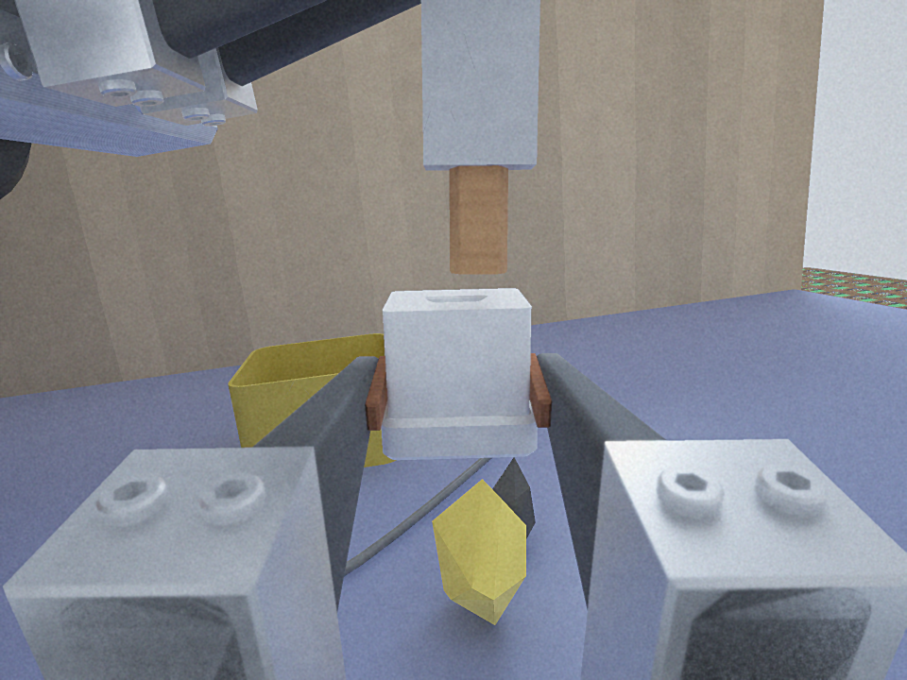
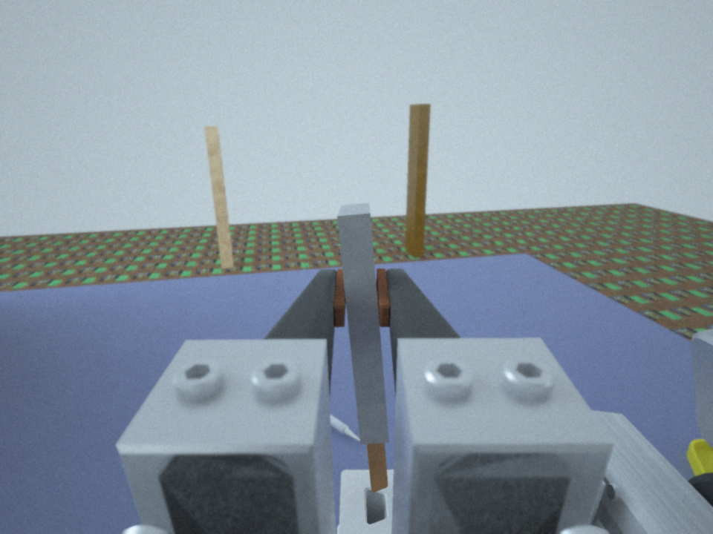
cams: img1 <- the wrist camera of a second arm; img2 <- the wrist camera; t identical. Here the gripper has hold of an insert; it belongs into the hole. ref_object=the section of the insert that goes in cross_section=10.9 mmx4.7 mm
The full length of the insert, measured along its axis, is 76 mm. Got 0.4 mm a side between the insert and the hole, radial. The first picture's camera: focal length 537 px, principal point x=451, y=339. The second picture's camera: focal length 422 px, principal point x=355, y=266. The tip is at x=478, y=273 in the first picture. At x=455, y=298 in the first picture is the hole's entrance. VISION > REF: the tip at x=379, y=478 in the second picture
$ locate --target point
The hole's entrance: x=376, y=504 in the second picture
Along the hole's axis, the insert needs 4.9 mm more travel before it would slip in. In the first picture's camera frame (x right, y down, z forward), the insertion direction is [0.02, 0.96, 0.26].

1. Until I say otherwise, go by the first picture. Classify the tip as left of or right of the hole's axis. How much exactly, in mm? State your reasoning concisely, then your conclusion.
Tip at x=478, y=273, hole at x=455, y=298
Gap along the axis ≈ 4.9 mm
Pushed straight in, it lands at x=479, y=299
Its miss has a component of 23.2 px right
Scale that way ≈ 5.24 px/mm
Offset = 23.2 / 5.24 = 4.4 mm
Answer: right, 4.4 mm
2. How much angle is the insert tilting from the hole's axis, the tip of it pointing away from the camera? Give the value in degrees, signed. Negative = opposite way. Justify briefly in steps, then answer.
Tip at x=478, y=273
30 mm back along its center line: x=479, y=103
If it were straight, that would be at x=477, y=100
The difference has a component of 2.5 px farther from the camera
At about 0.94 px/mm, that's 2.5 / 0.94 = 2.7 mm
Its rear end leans asin(2.7 / 30) = 5° that way, so its tip points closer to the camera
Answer: -5
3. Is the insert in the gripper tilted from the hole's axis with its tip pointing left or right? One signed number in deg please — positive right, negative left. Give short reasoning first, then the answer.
Tip at x=478, y=273
30 mm back along its center line: x=479, y=103
If it were straight, that would be at x=477, y=100
The difference has a component of 2.5 px right
At about 5.72 px/mm, that's 2.5 / 5.72 = 0.4 mm
Its rear end leans asin(0.4 / 30) = 1° that way, so its tip points left
Answer: -1
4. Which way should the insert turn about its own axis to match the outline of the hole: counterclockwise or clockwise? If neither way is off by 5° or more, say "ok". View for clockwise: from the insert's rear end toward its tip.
ok
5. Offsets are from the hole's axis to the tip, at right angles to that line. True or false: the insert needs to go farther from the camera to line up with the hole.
True
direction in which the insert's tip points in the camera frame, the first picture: [0.01, 0.98, 0.18]
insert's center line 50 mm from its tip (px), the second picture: x=364, y=313
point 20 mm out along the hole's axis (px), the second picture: x=377, y=443
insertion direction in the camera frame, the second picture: [0.00, 0.96, 0.28]
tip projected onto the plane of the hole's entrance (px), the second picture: x=379, y=492
